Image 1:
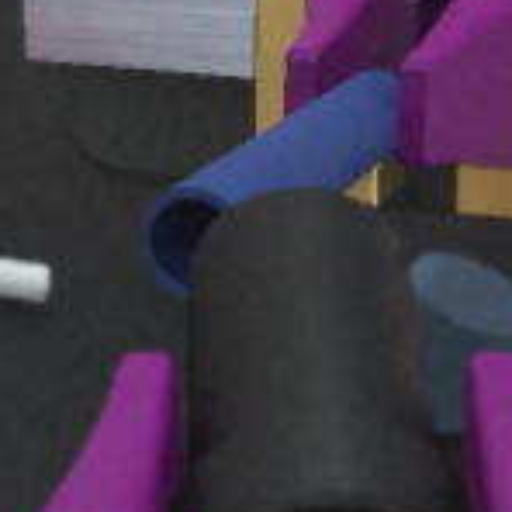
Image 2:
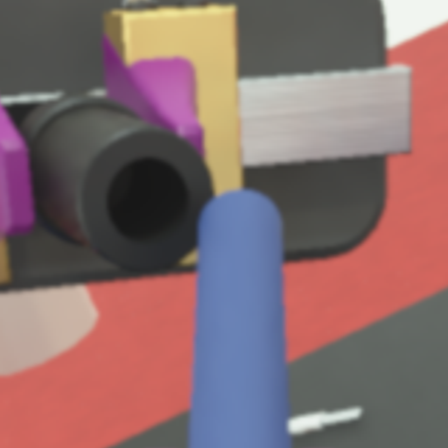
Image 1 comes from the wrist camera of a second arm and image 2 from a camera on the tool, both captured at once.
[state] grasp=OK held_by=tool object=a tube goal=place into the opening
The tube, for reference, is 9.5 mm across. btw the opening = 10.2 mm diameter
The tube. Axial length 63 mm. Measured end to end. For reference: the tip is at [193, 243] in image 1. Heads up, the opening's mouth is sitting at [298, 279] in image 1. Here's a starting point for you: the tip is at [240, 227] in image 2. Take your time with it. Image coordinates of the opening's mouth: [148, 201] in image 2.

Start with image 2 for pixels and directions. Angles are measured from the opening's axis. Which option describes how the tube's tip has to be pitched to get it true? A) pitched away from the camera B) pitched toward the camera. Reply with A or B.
B
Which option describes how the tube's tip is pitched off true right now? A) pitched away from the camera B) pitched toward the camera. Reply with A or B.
A
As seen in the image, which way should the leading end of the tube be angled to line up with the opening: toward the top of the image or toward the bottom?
bottom
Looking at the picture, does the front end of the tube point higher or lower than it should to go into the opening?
higher
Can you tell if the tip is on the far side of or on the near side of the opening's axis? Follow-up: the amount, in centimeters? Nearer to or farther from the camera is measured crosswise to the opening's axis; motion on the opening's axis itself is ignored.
Far side, 0.84 cm
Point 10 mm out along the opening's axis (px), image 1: [292, 211]
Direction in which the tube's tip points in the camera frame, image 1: [-0.27, 0.36, -0.90]
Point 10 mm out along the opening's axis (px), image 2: [171, 212]
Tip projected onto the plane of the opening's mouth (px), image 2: [215, 215]
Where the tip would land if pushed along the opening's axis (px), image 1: [193, 310]
